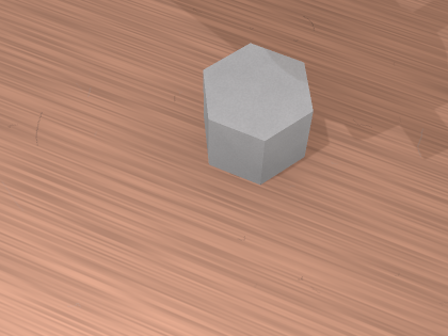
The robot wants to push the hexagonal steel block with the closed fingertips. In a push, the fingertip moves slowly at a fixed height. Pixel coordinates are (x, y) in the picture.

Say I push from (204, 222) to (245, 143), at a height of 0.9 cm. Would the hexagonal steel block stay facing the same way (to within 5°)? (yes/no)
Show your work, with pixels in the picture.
In the picture, it goes mostly up.
The center of mass is at (255, 114). Projected to the push's height, it's at (254, 126).
The push's line passes through the center of mass.
Pushing up, through the center of mass, slides it with almost no turn.
Answer: yes
